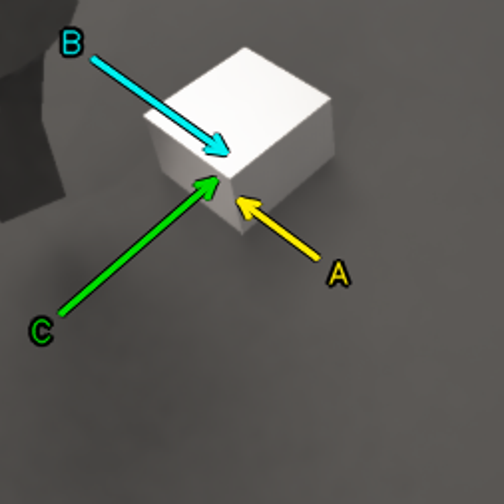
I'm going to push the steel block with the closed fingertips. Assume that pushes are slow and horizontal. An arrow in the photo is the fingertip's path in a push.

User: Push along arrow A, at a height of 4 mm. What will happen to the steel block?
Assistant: It slides, and turns clockwise by about 25° (seen from above).
